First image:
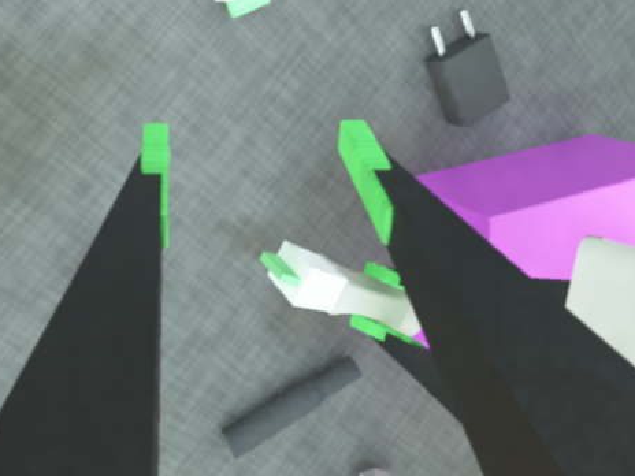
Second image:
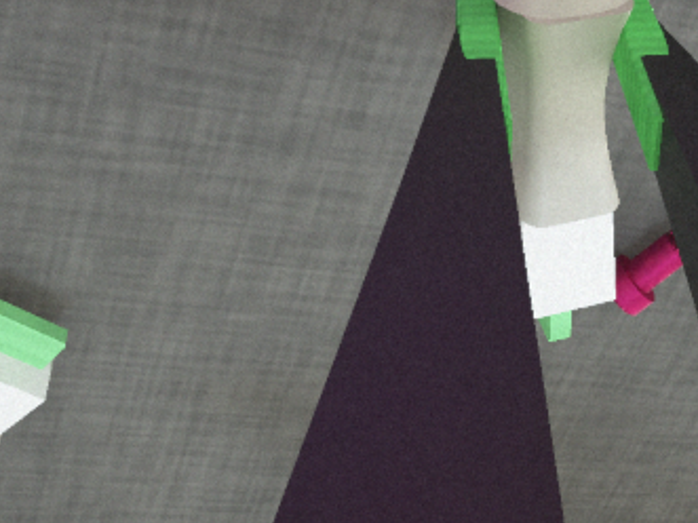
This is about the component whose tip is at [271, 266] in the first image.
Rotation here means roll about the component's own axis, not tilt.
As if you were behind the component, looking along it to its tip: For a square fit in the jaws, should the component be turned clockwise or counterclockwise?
clockwise
